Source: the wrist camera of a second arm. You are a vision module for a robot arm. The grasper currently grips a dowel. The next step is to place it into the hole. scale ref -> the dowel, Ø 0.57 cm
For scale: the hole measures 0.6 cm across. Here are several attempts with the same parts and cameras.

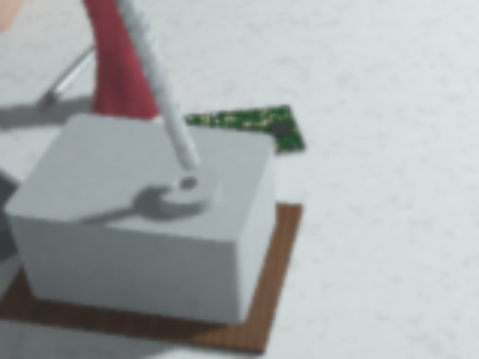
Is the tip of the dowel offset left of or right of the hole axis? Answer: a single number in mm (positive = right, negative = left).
2.2
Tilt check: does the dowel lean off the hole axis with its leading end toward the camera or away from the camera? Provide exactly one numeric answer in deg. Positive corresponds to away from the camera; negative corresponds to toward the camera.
5
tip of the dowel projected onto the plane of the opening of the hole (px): [193, 183]

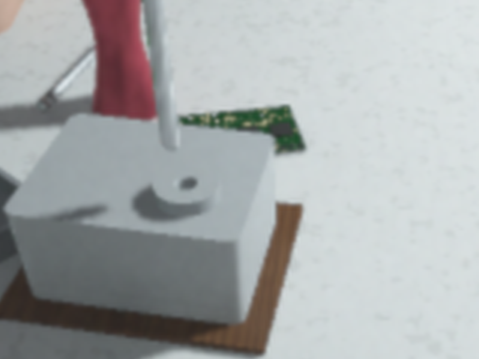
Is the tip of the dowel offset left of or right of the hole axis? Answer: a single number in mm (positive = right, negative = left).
-3.2
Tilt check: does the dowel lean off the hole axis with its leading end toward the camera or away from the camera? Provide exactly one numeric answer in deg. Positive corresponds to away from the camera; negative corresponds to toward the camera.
0
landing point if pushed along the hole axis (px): [175, 178]

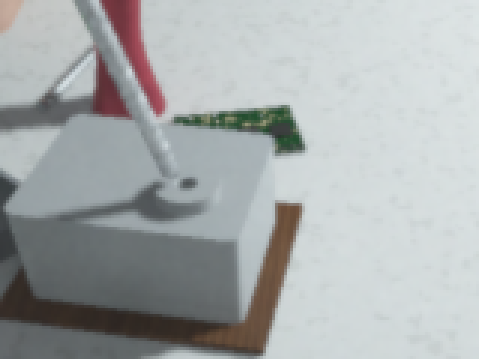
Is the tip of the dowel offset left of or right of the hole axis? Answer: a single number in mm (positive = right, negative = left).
-3.6
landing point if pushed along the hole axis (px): [174, 183]

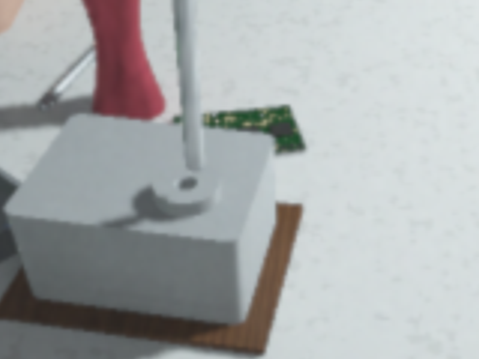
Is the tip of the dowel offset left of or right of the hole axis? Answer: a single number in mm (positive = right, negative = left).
3.1
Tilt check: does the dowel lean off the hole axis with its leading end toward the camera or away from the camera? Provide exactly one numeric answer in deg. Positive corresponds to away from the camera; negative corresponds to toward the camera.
2
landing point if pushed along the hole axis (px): [197, 190]
